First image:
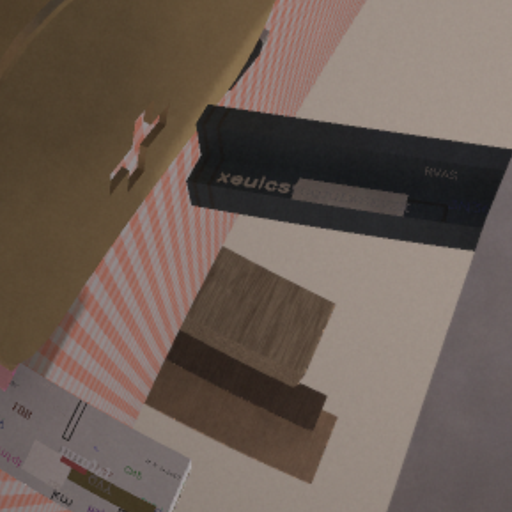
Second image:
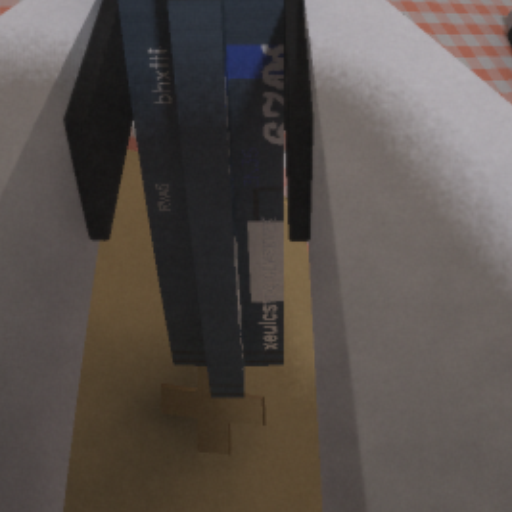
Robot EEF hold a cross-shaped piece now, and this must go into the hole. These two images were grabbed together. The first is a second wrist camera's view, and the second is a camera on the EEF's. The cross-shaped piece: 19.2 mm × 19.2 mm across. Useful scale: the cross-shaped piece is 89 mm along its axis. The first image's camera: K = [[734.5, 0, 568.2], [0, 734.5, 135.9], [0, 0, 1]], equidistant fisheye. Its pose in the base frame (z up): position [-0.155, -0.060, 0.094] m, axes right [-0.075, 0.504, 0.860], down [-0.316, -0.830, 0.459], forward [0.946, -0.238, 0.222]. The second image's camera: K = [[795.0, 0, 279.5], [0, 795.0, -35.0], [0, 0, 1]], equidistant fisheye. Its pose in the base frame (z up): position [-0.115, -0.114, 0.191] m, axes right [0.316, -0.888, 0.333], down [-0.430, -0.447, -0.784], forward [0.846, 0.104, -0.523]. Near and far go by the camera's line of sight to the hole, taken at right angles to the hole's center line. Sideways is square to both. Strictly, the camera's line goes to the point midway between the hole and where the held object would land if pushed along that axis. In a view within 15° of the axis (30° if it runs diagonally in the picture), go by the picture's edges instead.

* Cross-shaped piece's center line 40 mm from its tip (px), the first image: (426, 191)
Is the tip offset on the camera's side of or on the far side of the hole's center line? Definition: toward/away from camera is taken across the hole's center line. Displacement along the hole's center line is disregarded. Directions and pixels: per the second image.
Far side
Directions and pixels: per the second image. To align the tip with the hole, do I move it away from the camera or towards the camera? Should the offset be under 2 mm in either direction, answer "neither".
Towards
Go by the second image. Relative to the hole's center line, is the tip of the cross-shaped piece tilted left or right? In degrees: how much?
Right, 20.2°
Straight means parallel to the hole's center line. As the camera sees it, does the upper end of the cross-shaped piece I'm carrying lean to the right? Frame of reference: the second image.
No
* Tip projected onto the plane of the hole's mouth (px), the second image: (211, 379)
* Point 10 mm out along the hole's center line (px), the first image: (186, 174)
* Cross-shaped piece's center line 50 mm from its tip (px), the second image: (211, 142)
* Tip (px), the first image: (208, 157)
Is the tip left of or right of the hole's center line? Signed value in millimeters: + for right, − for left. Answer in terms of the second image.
-3.2
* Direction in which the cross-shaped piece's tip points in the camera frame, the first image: [-0.98, -0.14, -0.11]
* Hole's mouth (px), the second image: (213, 405)
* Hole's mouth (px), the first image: (139, 148)
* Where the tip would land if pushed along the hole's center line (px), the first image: (155, 127)
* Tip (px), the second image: (229, 353)
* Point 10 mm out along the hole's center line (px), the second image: (229, 383)
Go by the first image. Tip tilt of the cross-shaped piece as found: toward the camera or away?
As found, the tip is tilted 11.2° away from the camera.
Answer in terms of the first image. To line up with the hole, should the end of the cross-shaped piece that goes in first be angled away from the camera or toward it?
toward
